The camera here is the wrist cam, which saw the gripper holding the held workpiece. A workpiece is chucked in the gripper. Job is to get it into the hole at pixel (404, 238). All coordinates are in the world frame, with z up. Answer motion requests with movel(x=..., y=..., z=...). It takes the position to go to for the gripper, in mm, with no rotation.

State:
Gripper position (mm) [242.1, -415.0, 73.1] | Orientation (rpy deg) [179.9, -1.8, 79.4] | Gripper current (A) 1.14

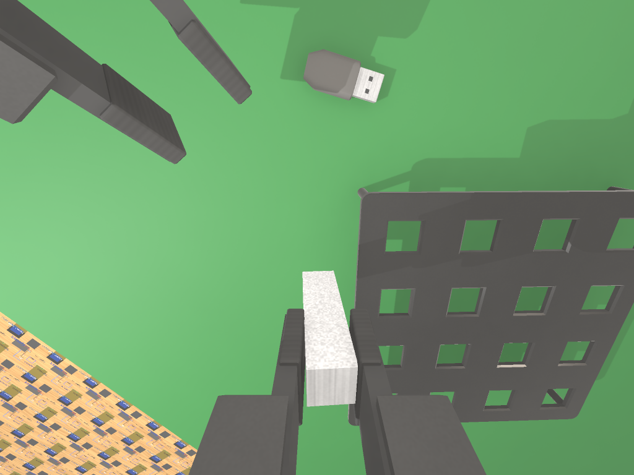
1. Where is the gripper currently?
[242.1, -415.0, 73.1]

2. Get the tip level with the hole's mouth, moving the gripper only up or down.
movel(x=242.1, y=-415.0, z=62.3)

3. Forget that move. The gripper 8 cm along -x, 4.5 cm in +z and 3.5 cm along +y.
movel(x=162.1, y=-380.0, z=118.1)
